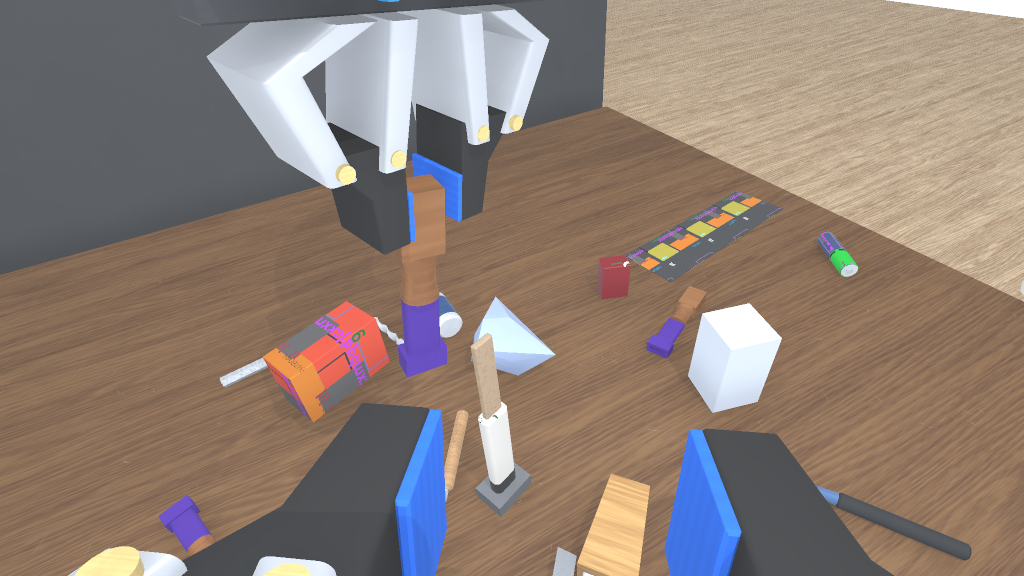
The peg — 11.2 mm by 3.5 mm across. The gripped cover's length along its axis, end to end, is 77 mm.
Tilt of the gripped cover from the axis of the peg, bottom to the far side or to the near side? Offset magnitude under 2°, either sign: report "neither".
neither
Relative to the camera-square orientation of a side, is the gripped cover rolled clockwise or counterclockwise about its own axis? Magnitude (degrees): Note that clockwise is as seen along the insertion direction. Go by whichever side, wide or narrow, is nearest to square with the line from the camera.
counterclockwise, 20.5°
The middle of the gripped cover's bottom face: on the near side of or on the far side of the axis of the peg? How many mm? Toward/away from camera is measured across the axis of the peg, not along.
near side, 16.0 mm
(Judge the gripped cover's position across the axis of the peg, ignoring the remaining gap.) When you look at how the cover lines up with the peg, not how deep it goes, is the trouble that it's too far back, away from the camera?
No
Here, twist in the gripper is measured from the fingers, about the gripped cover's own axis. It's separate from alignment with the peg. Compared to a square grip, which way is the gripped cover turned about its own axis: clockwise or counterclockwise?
clockwise
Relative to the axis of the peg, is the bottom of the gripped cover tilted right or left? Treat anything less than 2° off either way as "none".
left
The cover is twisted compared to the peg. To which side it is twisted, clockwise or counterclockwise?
Clockwise
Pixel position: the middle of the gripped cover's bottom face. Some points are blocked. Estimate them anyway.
(423, 363)
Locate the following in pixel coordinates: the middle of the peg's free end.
(481, 339)
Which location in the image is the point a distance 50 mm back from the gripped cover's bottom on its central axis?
(418, 259)
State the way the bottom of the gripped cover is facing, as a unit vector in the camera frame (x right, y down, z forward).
[-0.07, 0.80, 0.60]
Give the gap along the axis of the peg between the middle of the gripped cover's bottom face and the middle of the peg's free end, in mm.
10.2 mm
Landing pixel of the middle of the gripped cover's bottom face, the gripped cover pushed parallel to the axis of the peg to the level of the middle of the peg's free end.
(427, 380)
